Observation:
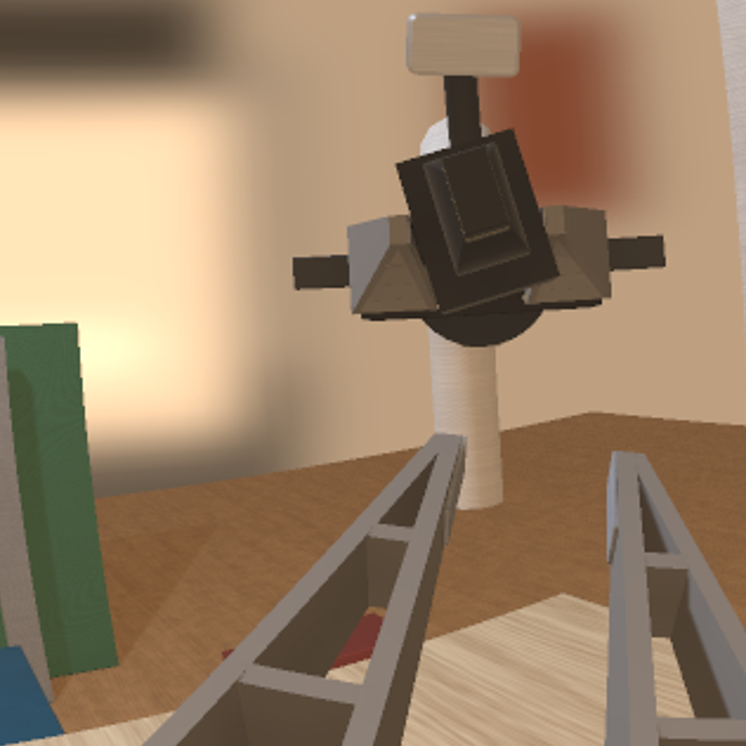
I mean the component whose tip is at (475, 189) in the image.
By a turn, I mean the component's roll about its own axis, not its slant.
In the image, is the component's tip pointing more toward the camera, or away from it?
Toward
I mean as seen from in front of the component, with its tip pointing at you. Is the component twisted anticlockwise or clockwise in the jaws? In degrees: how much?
Anticlockwise, 14°
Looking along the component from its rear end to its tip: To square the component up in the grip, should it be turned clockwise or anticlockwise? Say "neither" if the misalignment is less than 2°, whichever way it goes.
Anticlockwise
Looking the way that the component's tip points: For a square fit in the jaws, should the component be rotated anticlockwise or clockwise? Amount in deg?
Anticlockwise, 14°
